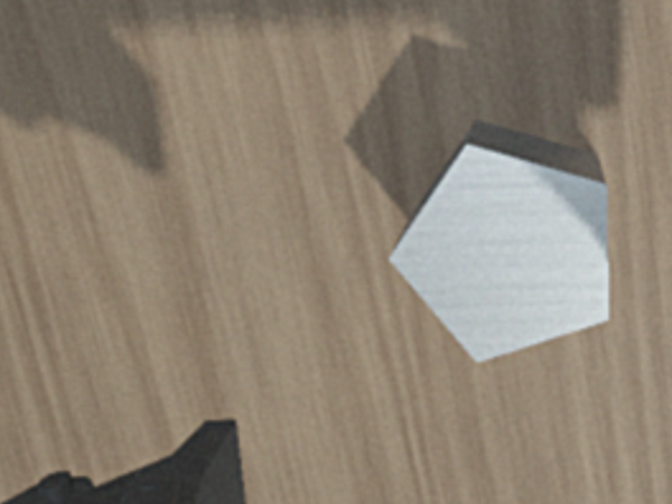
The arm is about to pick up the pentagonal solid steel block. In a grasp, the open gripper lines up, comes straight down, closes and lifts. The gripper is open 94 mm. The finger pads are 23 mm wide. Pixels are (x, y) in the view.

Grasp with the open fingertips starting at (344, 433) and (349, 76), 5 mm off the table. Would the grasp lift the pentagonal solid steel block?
No.
